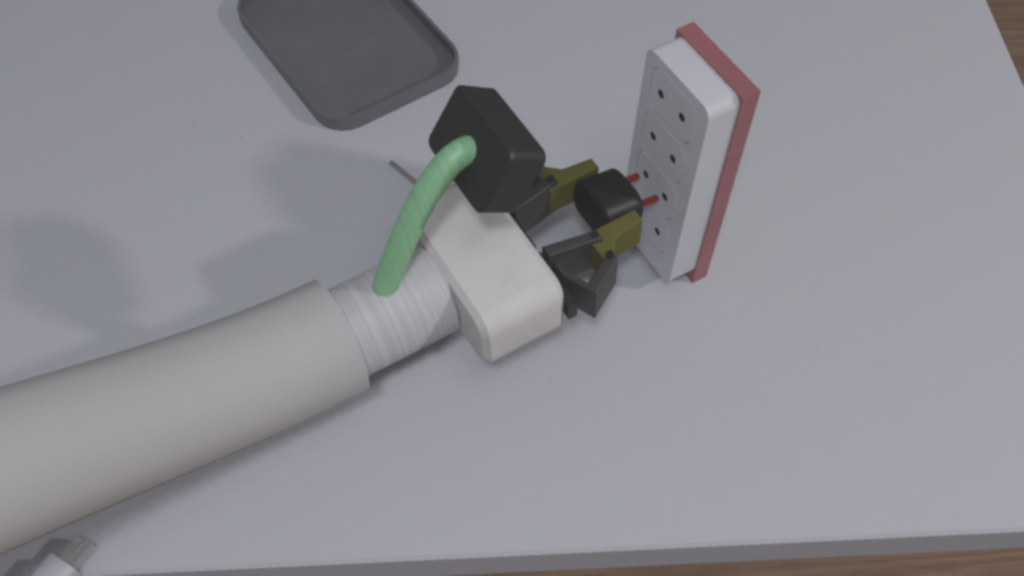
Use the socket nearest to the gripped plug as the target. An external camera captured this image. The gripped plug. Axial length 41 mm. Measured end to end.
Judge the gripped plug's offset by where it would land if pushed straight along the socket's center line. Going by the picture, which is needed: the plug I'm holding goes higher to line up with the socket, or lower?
lower
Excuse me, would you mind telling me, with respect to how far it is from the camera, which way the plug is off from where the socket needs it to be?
Too far from the camera
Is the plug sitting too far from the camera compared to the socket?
Yes
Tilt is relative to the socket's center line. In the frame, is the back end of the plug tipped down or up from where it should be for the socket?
up
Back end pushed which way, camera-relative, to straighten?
Away from the camera.
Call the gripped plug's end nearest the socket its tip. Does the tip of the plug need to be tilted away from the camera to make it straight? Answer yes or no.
no
